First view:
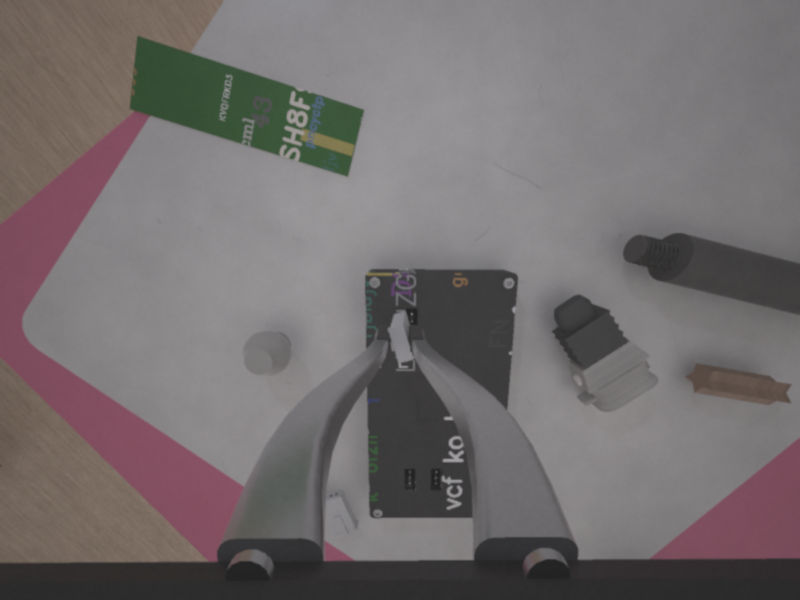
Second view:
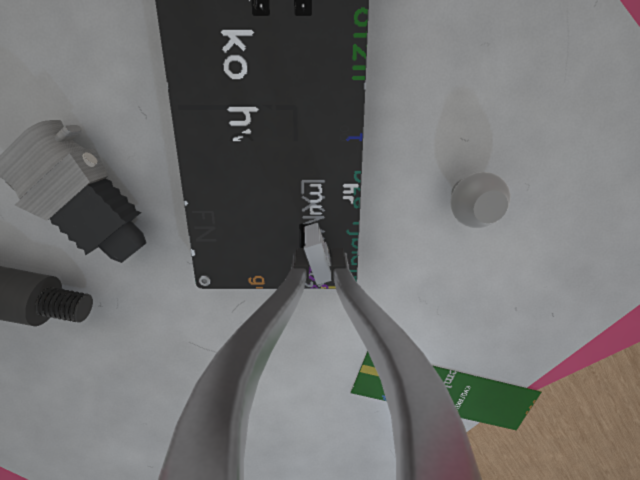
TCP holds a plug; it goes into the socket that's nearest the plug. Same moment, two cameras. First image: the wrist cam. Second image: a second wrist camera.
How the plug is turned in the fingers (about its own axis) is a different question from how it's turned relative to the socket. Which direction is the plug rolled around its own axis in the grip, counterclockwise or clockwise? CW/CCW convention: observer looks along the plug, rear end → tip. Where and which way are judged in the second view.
counterclockwise
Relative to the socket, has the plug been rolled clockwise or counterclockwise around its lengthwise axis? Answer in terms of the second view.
counterclockwise
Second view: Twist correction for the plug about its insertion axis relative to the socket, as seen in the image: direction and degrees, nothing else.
clockwise 17.2°
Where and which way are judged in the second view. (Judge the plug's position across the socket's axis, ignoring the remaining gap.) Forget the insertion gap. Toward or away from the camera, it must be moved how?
Away from the camera
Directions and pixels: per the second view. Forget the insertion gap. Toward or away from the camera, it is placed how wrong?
Too much toward the camera
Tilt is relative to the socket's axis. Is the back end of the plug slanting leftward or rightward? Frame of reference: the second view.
It slants rightward.
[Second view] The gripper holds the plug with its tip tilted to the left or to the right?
The tip is tilted to the left.
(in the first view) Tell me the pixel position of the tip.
[403, 325]
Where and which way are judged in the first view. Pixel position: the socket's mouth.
[411, 322]
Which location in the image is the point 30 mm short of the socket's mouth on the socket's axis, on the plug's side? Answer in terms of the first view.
[414, 340]
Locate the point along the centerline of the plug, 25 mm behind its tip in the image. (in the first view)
[401, 341]
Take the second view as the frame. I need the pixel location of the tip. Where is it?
[315, 239]
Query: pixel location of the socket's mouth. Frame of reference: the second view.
[306, 239]
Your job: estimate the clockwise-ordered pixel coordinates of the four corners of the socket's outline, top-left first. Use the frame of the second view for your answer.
[299, 223], [313, 223], [313, 253], [299, 253]
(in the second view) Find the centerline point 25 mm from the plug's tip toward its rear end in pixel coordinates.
[318, 260]
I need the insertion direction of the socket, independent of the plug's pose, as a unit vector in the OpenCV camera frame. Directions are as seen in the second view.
[0.00, -0.36, 0.93]
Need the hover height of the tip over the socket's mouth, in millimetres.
3.2 mm
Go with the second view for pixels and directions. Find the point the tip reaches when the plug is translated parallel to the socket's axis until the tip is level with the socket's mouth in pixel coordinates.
[315, 236]
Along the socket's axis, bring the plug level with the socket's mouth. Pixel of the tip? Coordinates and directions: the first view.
[403, 324]
